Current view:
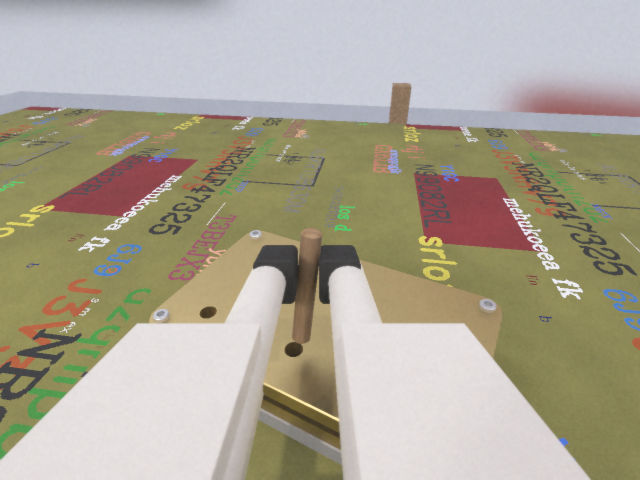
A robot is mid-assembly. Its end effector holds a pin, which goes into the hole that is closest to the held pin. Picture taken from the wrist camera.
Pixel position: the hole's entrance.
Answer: (293, 349)
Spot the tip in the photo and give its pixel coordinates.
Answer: (301, 339)
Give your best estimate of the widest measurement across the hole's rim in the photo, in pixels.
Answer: 19
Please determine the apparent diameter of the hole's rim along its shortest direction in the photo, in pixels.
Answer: 15
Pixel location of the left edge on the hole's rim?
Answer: (284, 350)
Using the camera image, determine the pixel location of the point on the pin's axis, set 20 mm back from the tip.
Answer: (306, 284)
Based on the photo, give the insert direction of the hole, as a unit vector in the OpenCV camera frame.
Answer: [0.03, 0.81, 0.58]
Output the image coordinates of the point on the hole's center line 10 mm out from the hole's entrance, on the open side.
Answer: (291, 328)
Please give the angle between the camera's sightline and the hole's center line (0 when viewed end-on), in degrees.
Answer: 39
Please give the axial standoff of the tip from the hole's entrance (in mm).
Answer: 7
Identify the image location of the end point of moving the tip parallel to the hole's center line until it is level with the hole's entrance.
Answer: (302, 354)
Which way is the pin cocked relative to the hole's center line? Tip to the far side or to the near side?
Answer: Near side
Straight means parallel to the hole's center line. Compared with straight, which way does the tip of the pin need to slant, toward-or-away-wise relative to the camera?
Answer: Away from the camera
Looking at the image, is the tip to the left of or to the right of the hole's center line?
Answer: Right
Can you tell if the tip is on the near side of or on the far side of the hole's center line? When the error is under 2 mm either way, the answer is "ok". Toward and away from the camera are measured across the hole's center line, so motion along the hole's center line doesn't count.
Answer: Near side
